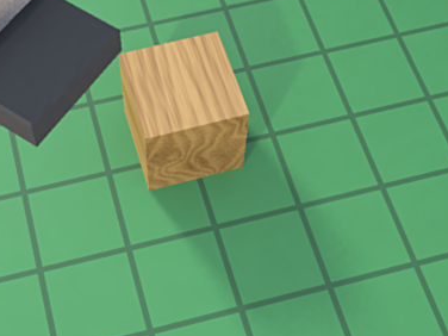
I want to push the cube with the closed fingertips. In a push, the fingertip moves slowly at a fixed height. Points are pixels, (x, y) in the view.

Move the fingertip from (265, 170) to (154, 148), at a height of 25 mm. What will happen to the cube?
It slides, and turns clockwise by about 25° (seen from above).
